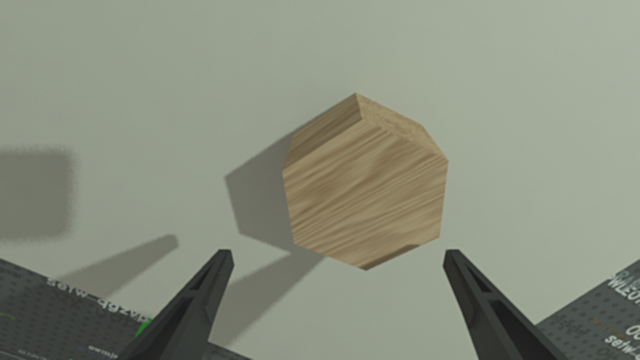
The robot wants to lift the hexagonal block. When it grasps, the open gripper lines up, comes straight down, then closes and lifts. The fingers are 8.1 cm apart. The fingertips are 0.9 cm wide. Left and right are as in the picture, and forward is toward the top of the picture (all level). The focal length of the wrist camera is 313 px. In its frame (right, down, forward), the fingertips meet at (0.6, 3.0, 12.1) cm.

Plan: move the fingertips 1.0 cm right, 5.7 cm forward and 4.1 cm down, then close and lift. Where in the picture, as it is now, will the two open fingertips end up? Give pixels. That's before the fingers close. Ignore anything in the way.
(266, 85) and (465, 80)

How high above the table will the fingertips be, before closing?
1.0 cm

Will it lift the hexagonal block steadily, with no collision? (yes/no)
no
